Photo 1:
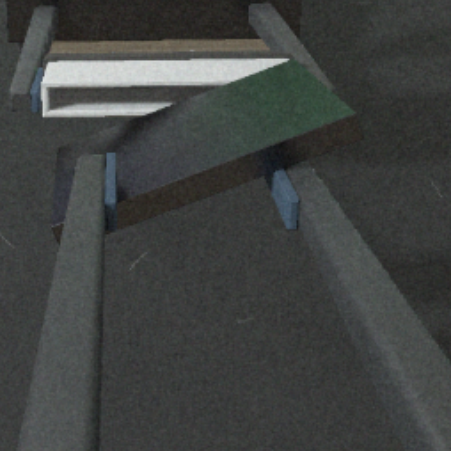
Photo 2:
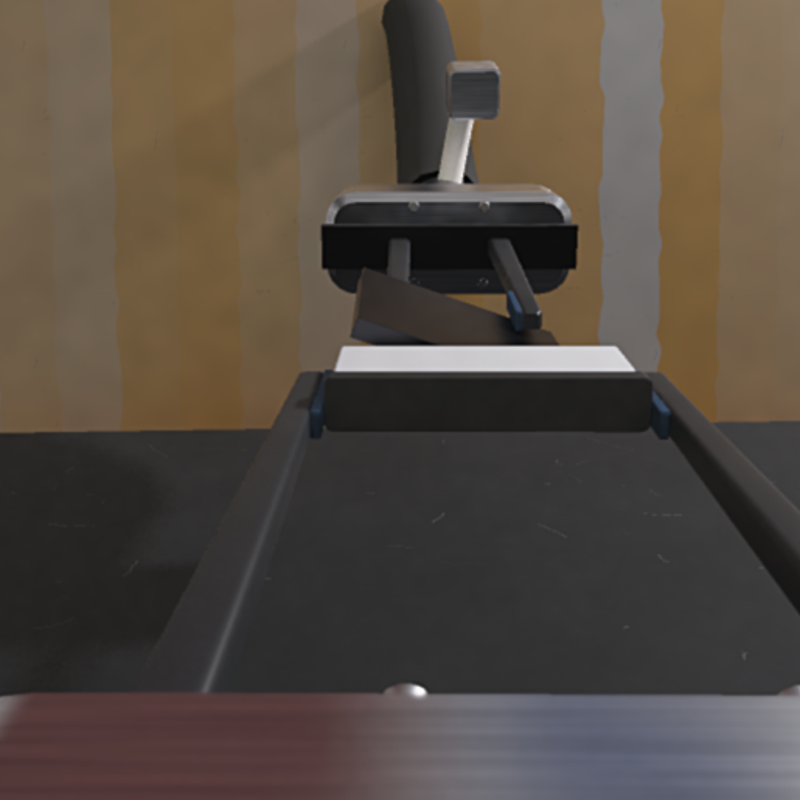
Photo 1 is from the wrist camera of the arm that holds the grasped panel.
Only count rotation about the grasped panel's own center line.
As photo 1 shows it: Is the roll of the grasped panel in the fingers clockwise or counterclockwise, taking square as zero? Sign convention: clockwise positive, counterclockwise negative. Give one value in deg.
-20.3
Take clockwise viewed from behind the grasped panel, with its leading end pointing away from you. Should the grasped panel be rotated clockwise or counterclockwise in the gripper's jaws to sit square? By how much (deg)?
Clockwise, 20.3°
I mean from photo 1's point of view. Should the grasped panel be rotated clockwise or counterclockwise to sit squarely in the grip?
Clockwise
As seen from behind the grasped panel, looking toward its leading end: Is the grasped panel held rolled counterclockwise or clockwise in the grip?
Counterclockwise
